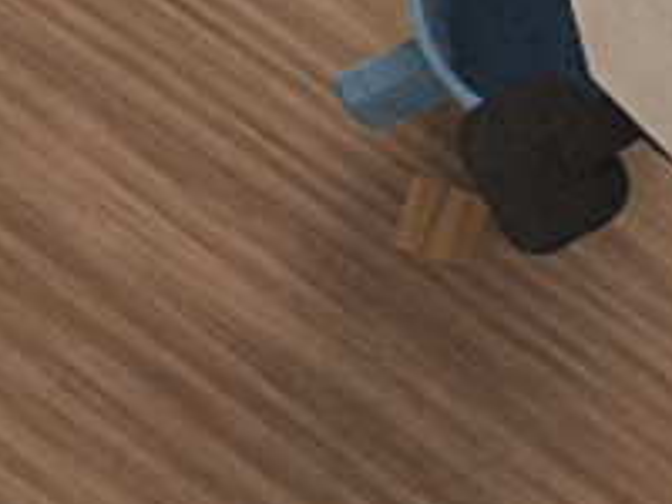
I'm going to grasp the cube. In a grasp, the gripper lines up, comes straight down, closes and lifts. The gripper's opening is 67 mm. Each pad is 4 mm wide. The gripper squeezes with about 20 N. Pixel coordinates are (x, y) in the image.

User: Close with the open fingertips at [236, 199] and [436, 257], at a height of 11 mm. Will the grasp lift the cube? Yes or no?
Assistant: No
